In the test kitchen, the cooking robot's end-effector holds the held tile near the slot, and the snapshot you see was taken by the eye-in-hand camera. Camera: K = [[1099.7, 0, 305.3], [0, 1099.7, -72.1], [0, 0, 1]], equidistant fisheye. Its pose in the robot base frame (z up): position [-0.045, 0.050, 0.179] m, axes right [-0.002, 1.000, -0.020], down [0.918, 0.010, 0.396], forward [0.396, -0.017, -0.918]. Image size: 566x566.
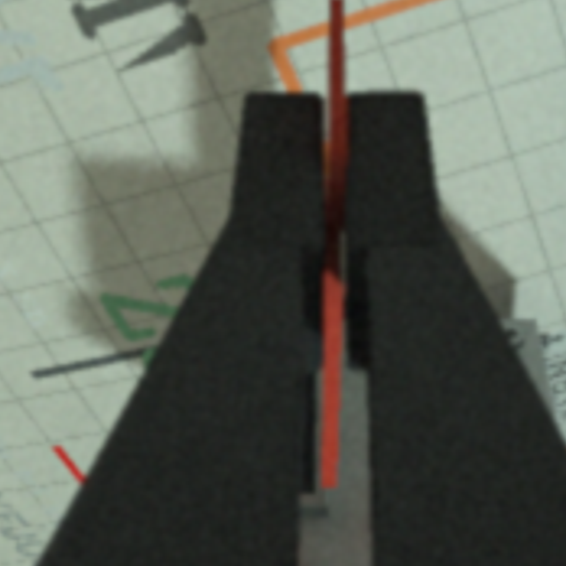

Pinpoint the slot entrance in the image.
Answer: [305, 428]
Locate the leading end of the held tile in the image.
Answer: [329, 423]
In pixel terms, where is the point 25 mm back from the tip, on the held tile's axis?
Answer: [332, 310]
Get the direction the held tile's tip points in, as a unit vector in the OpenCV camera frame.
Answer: [0.00, 0.92, 0.40]
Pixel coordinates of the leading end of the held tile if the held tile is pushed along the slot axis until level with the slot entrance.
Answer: [329, 437]
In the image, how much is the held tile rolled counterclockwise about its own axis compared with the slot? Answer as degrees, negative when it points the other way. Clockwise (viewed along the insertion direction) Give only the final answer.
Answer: 0
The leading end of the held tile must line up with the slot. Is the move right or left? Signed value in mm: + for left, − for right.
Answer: +3.7
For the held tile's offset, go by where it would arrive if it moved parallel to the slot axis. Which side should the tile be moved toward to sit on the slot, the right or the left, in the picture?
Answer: left
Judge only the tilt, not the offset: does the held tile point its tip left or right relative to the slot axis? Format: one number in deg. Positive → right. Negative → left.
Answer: 0
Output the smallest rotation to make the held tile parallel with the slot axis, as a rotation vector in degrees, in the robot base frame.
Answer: [0, 0, 0]
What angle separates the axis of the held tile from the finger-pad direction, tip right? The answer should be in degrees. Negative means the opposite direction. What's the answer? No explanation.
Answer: -1
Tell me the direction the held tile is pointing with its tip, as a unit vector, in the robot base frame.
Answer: [1.00, 0.00, 0.00]
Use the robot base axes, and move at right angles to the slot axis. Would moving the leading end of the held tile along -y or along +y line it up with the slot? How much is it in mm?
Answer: 3.7 mm -y
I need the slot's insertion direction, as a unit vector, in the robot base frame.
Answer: [1.00, 0.00, 0.00]
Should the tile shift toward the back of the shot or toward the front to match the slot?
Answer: Toward the back
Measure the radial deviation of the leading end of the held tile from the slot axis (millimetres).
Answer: 4.1
